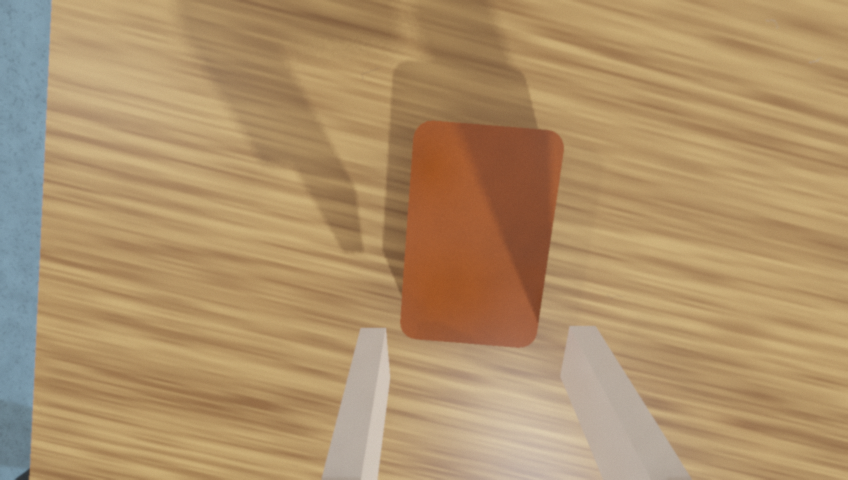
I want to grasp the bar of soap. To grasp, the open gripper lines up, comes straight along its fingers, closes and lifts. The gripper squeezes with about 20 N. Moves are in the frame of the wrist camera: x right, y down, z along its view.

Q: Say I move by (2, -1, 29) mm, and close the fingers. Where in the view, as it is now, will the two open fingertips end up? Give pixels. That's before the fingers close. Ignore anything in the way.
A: (398, 330) and (542, 329)

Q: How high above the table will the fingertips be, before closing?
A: 12 mm

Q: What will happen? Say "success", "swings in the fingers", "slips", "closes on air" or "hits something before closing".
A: success
